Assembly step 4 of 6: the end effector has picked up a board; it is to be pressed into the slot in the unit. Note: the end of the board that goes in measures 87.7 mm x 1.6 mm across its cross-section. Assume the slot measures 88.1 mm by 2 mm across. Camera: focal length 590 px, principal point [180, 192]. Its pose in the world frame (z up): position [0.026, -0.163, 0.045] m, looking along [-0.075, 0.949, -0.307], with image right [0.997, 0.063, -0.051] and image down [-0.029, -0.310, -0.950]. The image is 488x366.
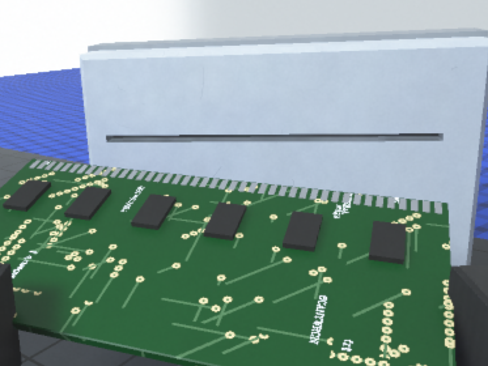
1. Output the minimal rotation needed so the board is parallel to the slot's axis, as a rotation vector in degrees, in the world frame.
[-14, 2, 9]
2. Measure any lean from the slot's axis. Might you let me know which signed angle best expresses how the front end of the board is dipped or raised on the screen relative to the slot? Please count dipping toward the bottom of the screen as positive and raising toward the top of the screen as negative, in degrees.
-15°
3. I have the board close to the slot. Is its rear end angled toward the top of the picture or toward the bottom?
Bottom
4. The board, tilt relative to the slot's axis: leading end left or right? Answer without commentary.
Right
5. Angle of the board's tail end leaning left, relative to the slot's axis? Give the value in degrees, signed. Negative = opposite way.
8
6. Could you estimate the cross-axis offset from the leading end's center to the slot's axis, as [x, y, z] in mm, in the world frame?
[7.3, -1.0, 0.2]
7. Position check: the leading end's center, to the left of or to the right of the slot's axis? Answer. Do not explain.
Left
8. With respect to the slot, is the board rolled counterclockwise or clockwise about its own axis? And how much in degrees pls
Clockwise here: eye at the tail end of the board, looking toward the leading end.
2° clockwise
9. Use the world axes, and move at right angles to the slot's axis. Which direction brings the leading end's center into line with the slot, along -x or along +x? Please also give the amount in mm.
7.3 mm +x
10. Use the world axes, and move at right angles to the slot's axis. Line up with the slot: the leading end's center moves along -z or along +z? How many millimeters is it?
0.2 mm +z
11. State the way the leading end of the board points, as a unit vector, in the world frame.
[0.28, 0.93, 0.24]
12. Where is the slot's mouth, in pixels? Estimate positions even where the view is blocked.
[265, 138]
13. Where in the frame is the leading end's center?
[216, 181]
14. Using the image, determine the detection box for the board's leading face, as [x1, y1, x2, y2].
[40, 159, 435, 208]
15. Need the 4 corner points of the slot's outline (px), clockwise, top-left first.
[111, 135], [436, 133], [435, 141], [112, 142]
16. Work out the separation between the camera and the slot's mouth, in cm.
15.8 cm
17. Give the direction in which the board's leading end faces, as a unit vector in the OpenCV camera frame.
[0.33, -0.53, 0.78]
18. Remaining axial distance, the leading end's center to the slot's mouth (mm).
Hard to tell from nearly end-on: about 31 to 48 mm. A side view would settle it.
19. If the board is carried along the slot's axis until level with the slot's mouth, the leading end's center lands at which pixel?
[237, 138]
